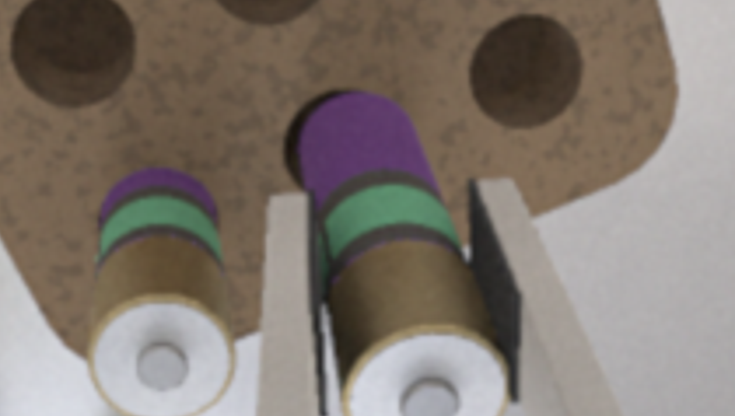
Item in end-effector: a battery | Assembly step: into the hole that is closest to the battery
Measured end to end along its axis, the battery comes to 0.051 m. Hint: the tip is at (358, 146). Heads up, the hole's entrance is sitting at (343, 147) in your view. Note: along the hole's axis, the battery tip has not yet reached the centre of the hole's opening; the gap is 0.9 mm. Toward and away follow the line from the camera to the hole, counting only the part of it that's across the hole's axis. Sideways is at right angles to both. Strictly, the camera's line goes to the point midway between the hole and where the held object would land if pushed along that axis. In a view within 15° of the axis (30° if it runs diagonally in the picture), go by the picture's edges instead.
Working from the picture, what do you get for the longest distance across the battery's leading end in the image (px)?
118
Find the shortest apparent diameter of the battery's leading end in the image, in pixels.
106
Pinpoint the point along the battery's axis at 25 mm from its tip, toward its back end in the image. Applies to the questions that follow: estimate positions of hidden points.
(387, 248)
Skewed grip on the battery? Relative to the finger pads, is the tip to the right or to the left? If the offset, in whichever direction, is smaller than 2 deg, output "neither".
left
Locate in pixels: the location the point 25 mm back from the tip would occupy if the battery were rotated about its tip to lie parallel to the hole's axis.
(401, 226)
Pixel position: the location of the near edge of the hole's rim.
(316, 95)
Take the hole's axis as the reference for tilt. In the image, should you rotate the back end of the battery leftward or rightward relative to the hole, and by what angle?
Rightward, 5°
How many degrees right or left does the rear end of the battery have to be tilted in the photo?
5° right.
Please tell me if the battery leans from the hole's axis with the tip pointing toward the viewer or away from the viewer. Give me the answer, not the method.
toward
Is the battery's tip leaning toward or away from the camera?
It's leaning toward the camera.
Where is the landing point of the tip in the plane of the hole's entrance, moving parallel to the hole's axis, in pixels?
(357, 143)
